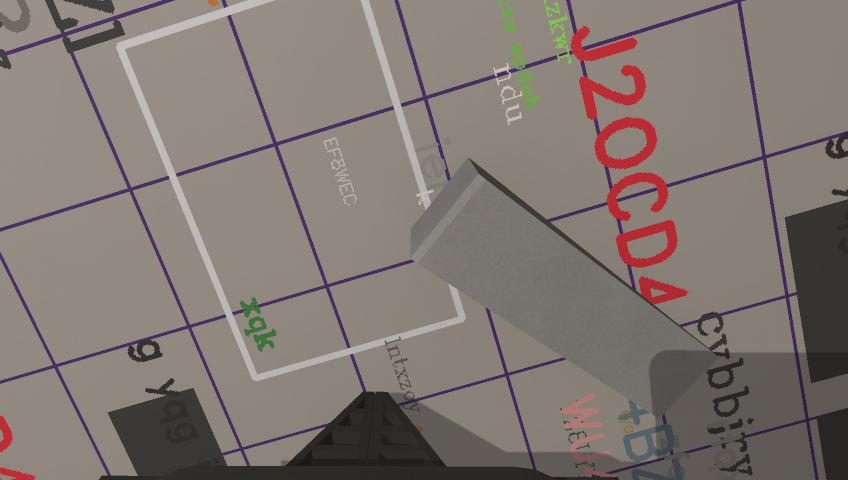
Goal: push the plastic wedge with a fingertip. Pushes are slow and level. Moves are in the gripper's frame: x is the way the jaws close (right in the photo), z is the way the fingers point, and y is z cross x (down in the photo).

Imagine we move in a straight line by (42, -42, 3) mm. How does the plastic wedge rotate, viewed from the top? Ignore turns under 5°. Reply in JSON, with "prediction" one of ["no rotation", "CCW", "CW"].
{"prediction": "CW"}

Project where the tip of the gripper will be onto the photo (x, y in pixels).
(540, 253)

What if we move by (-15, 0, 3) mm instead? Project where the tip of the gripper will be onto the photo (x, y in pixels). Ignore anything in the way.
(320, 393)

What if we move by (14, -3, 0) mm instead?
(428, 391)

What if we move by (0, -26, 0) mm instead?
(374, 312)

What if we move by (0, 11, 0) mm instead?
(375, 434)
